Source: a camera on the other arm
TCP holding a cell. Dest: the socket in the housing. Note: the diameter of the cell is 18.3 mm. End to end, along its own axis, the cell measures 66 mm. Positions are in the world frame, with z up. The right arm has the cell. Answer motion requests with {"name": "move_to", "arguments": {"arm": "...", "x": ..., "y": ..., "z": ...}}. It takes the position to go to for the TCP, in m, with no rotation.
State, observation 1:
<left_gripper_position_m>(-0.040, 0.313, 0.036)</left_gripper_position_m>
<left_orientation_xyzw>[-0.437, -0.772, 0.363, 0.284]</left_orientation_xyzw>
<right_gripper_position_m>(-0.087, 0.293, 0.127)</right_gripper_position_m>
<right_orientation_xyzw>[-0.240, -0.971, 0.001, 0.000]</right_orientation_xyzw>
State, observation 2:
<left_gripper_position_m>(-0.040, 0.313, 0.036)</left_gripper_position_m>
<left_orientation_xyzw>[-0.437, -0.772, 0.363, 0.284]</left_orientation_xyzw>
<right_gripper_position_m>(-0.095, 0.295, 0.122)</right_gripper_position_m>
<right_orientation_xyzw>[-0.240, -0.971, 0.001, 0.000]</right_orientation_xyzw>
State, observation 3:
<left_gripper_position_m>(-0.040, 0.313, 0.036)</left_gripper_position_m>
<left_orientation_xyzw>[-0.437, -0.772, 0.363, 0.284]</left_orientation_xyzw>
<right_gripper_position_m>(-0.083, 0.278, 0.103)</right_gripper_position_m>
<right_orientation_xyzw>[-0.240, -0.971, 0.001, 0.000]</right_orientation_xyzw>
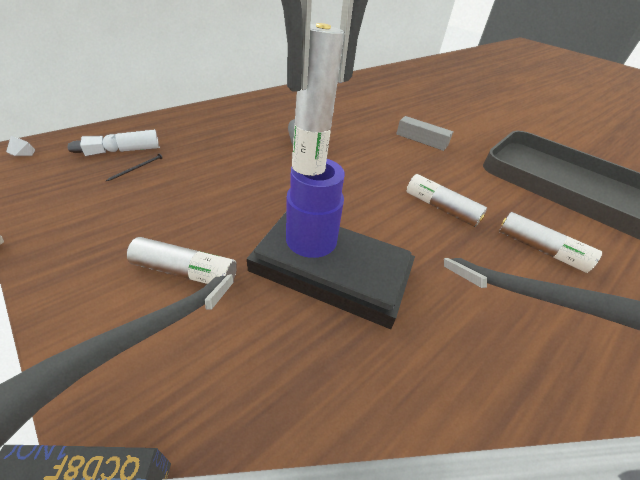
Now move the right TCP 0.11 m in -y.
{"name": "move_to", "arguments": {"arm": "right", "x": -0.083, "y": 0.168, "z": 0.103}}

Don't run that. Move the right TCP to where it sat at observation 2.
{"name": "move_to", "arguments": {"arm": "right", "x": -0.095, "y": 0.295, "z": 0.122}}
